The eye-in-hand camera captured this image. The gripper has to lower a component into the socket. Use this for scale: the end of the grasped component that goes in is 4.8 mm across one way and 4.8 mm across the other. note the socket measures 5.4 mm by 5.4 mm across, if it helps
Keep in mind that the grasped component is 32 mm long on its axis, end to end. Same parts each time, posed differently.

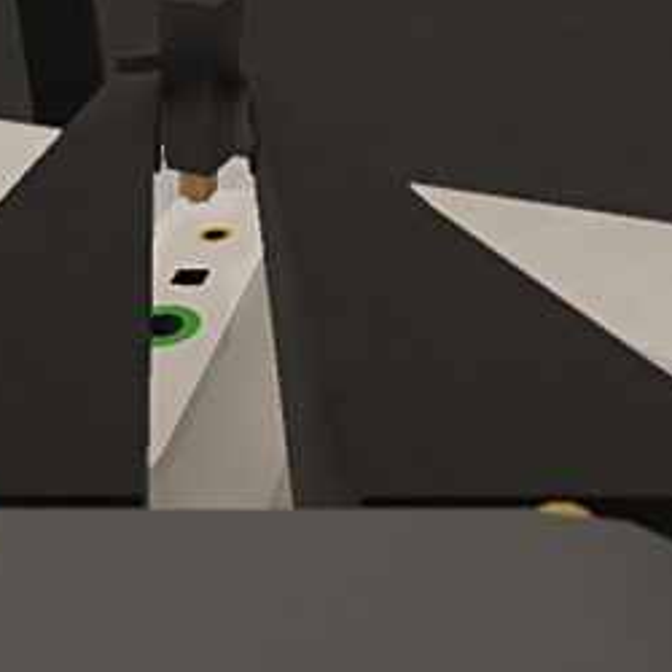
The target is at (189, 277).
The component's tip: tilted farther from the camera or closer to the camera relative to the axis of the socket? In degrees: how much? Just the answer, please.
Farther, 2°

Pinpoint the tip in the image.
(198, 193)

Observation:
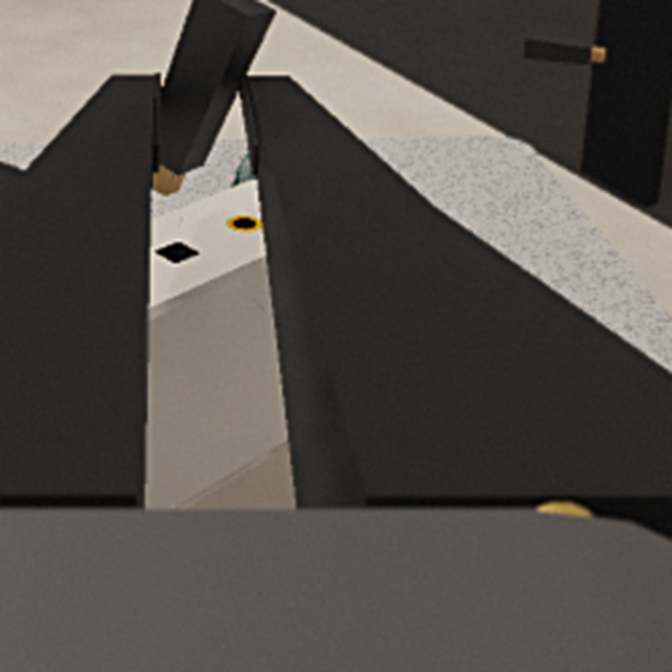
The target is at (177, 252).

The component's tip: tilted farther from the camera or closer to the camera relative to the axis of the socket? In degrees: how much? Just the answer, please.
0°

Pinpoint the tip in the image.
(160, 187)

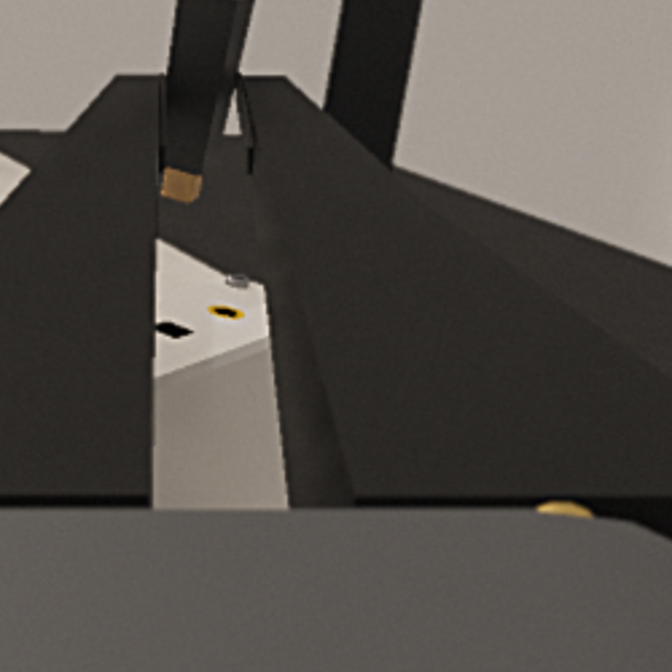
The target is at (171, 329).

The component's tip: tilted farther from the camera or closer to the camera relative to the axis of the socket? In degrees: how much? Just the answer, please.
Farther, 5°

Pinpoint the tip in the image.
(179, 195)

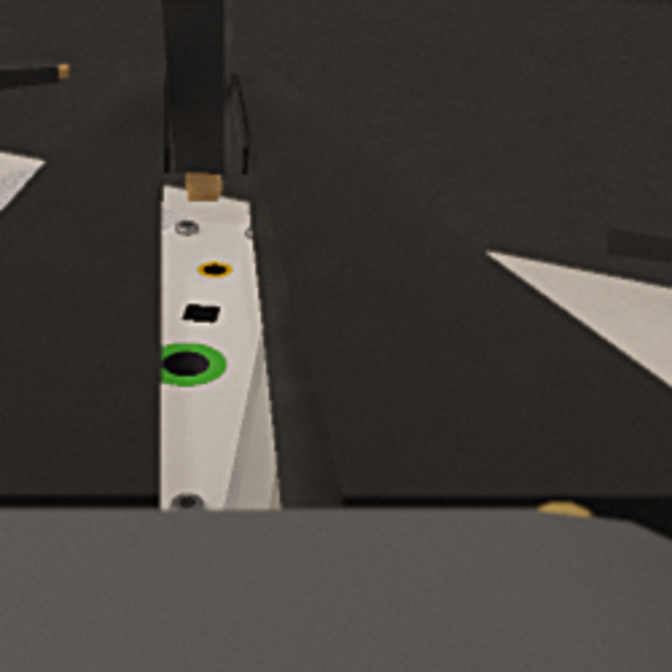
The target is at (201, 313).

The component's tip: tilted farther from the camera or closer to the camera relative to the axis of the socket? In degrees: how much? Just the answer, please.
Closer, 4°

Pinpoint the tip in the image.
(204, 196)

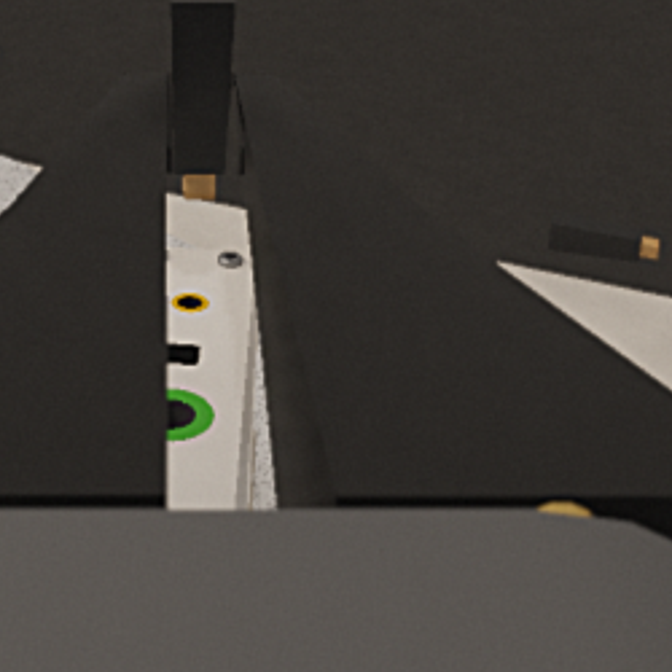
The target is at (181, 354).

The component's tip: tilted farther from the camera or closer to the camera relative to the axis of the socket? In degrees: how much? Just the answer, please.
0°

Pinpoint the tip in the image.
(198, 193)

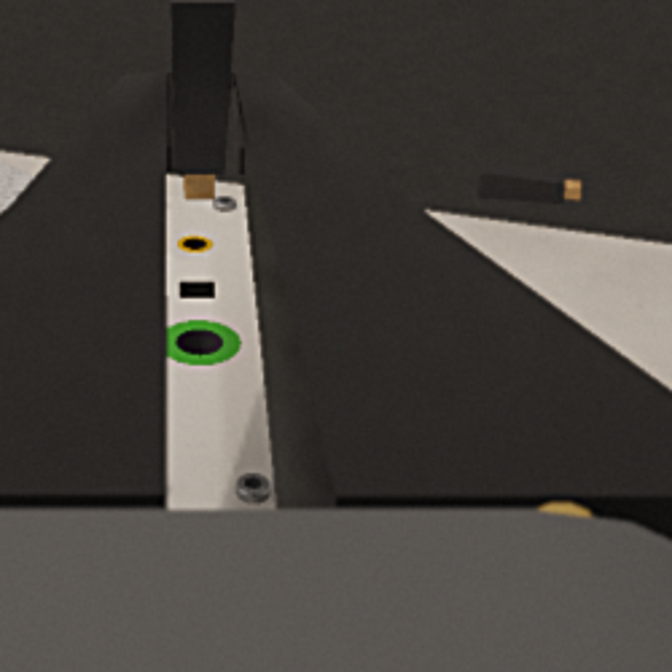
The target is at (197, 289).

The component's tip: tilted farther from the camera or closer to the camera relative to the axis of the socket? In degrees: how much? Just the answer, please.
0°

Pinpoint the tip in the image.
(198, 193)
